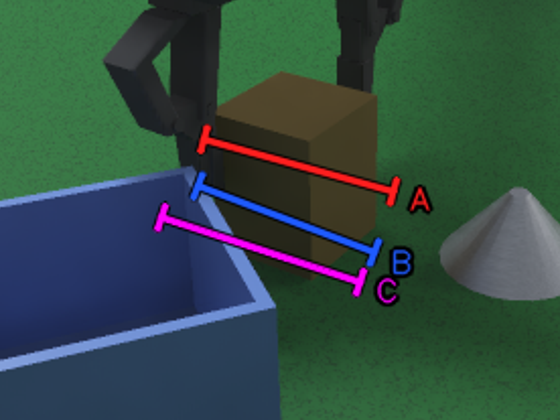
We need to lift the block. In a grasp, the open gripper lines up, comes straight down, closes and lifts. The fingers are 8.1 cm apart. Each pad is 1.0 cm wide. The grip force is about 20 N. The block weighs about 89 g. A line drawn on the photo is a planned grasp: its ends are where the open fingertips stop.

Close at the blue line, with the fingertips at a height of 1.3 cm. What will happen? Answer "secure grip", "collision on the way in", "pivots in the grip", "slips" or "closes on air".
secure grip
